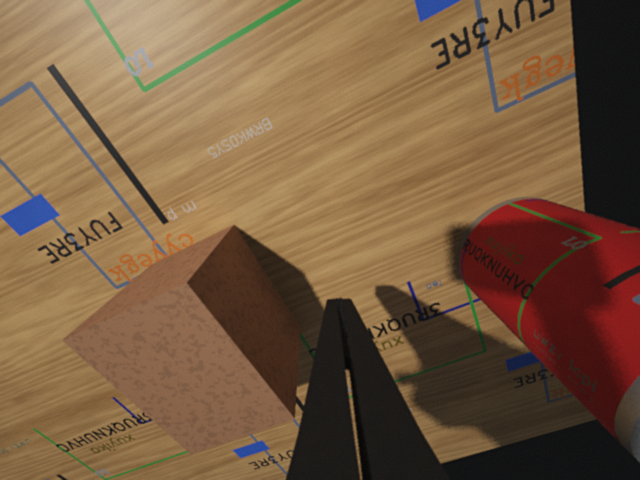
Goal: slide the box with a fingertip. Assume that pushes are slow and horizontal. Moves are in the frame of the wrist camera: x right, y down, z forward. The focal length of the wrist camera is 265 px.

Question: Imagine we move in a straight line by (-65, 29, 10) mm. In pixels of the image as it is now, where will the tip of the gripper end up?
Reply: (212, 353)

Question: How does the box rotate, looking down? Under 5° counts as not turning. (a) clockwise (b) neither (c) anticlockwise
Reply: b

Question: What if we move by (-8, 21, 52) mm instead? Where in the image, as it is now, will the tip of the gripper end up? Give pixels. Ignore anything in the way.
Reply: (322, 316)

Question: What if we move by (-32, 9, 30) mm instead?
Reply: (281, 306)

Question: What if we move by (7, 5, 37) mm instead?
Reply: (346, 296)

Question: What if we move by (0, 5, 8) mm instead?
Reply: (337, 309)
